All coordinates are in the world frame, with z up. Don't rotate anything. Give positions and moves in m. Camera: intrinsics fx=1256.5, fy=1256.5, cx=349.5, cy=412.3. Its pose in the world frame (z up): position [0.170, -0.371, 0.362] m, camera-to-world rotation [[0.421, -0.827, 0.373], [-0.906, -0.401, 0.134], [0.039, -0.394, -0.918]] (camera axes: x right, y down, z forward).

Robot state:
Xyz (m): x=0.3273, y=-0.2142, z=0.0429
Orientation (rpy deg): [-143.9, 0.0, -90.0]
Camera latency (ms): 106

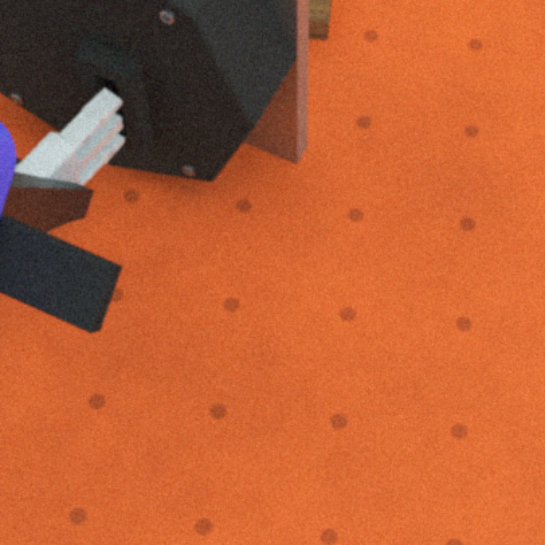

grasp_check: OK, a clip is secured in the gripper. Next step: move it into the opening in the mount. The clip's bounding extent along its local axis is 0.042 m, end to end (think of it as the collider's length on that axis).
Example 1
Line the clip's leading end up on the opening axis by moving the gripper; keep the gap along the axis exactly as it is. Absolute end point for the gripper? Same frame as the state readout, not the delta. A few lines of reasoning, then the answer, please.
Now at x=0.3273, y=-0.2142, z=0.0429
Move by x=0.0000, y=0.0023, z=0.0008
x: 0.3273 + 0.0000 = 0.3273
y: -0.2142 + 0.0023 = -0.2119
z: 0.0429 + 0.0008 = 0.0437
=> x=0.3273, y=-0.2119, z=0.0437
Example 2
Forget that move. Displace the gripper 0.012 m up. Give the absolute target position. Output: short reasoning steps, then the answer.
Now at x=0.3273, y=-0.2142, z=0.0429
Move by x=0.0000, y=0.0000, z=0.0120
x: 0.3273 + 0.0000 = 0.3273
y: -0.2142 + 0.0000 = -0.2142
z: 0.0429 + 0.0120 = 0.0549
=> x=0.3273, y=-0.2142, z=0.0549
